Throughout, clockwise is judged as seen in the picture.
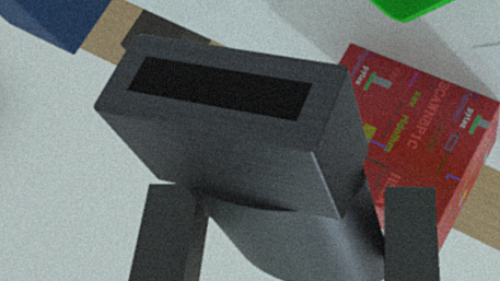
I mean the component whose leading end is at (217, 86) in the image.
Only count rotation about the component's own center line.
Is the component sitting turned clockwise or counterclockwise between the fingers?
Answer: clockwise
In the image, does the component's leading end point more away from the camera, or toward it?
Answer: toward
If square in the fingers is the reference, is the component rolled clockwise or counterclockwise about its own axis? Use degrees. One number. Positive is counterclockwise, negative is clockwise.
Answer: -17
